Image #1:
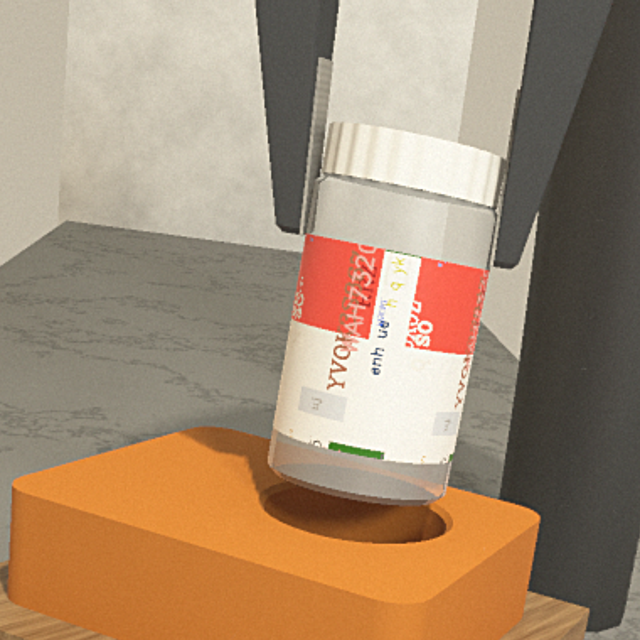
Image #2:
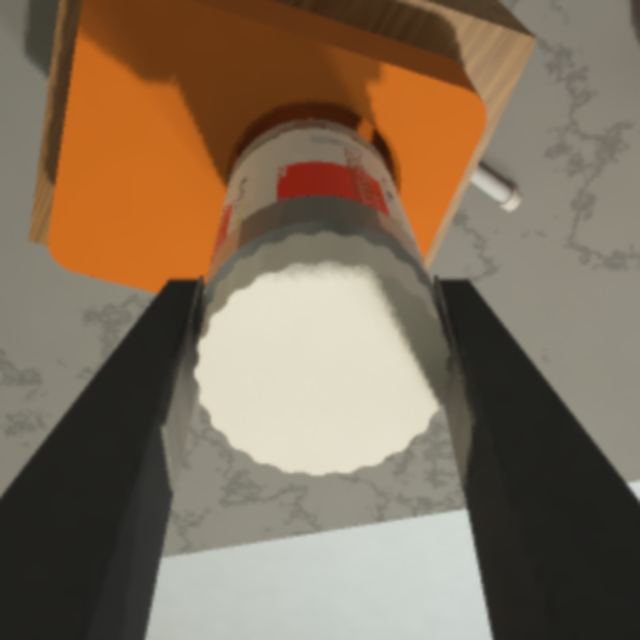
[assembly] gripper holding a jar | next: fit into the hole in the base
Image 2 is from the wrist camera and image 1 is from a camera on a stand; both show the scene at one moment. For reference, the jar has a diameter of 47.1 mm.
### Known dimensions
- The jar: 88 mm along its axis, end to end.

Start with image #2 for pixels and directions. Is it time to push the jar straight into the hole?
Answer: Not yet. Swing the jar's tail end 6° farther from the camera, pivoting on its leading end. Shift the jar 1 mm right and 1 mm closer to the camera. Then push it straight in.
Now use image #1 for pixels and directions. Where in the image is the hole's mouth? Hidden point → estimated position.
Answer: (356, 509)
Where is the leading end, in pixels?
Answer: (355, 483)
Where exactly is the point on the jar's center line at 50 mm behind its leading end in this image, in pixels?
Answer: (390, 293)
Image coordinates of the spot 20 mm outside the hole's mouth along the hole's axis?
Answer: (366, 436)
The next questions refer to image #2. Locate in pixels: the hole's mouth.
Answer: (313, 183)
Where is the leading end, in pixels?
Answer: (310, 198)
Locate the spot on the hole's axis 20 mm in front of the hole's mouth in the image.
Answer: (313, 216)
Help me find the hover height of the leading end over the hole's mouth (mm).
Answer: 7 mm
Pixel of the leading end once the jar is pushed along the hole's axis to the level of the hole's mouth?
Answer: (310, 186)
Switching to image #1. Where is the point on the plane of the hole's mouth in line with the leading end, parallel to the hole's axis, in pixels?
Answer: (352, 509)
